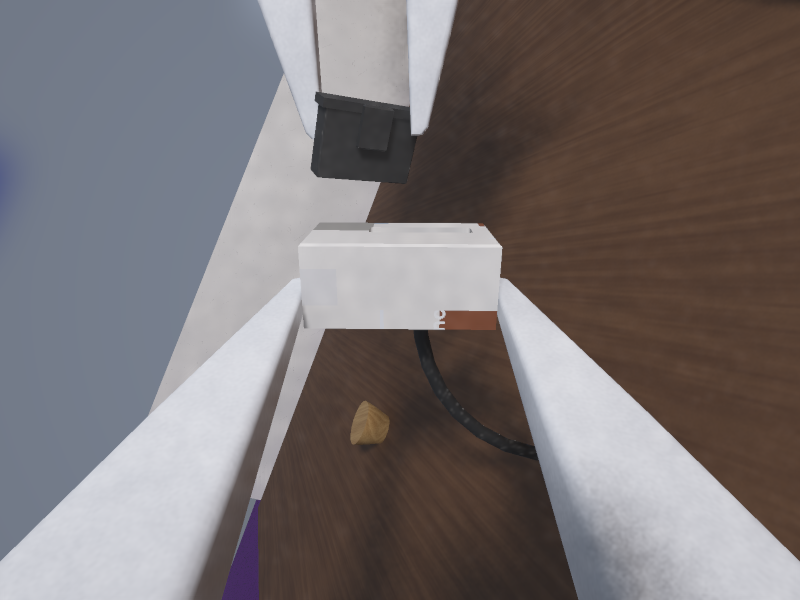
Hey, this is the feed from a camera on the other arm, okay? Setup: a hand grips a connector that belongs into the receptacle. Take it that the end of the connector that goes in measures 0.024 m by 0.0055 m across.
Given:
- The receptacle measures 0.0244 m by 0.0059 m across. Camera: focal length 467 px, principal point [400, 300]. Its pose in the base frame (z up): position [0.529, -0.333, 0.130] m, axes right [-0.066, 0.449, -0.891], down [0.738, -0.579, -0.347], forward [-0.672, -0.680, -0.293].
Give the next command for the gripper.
Tilt the connector's back end 12° left and 10° away from the camera, pivoting on its leading end. Turn it 28° clockwise, as seen from its back end. Move the connector 1.47 cm right and 0.85 cm towards the camera. Then push it straight in.
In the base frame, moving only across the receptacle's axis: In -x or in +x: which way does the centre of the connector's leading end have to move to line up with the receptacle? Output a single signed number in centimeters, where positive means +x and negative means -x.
0.63
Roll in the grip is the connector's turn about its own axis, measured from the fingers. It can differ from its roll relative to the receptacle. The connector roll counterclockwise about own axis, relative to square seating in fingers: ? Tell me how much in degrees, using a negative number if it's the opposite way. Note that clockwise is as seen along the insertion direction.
26
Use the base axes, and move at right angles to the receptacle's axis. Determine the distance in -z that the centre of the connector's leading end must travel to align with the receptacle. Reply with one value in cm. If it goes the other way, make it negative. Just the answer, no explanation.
1.20
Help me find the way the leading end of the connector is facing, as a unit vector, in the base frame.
[0.31, -0.92, -0.24]
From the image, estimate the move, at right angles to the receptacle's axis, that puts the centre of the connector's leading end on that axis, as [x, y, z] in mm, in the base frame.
[6.3, 10.2, -12.0]
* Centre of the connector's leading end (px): [359, 177]
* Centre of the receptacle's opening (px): [420, 229]
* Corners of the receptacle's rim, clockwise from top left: [370, 227], [469, 227], [473, 232], [368, 232]
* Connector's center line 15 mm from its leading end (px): [371, 114]
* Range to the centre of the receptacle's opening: 11.3 cm
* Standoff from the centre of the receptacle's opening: 1.14 cm
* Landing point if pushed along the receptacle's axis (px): [361, 223]
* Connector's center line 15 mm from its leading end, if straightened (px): [358, 112]
